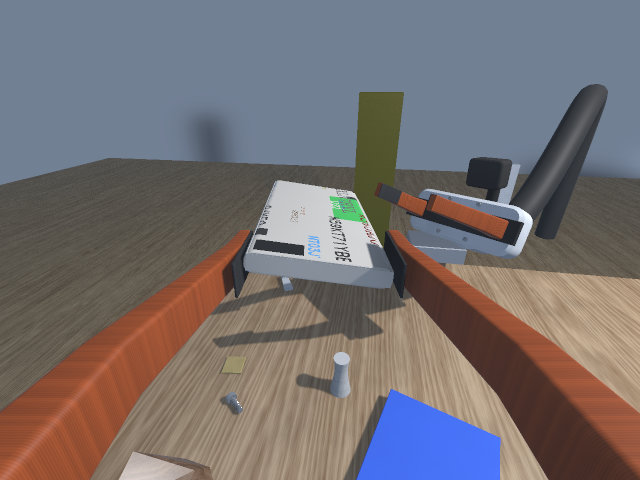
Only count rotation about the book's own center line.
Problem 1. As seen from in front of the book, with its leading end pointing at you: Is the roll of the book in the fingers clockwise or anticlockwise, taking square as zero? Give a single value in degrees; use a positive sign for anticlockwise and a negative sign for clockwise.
9
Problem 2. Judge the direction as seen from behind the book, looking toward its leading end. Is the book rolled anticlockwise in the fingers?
No
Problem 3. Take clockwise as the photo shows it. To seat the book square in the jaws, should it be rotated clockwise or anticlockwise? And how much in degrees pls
Anticlockwise, 9 deg
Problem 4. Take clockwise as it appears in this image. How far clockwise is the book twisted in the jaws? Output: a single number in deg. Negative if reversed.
9
